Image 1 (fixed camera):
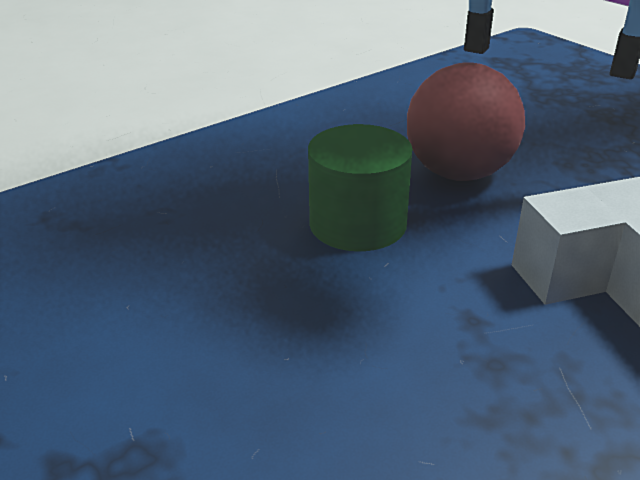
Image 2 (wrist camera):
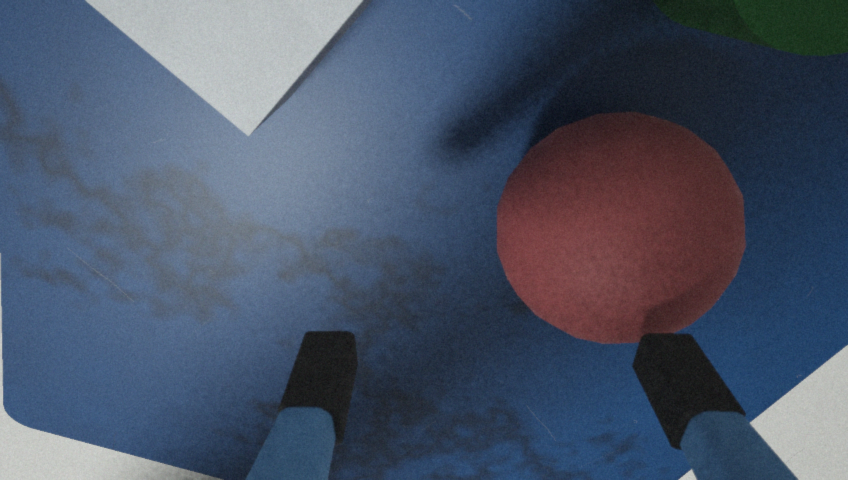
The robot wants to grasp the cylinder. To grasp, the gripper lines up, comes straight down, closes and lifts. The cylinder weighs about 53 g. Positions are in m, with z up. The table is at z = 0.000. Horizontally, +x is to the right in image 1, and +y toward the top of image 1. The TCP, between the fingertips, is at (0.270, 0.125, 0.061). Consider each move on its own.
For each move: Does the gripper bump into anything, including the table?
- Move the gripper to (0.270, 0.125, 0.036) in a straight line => Yes
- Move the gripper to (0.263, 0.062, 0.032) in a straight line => Yes
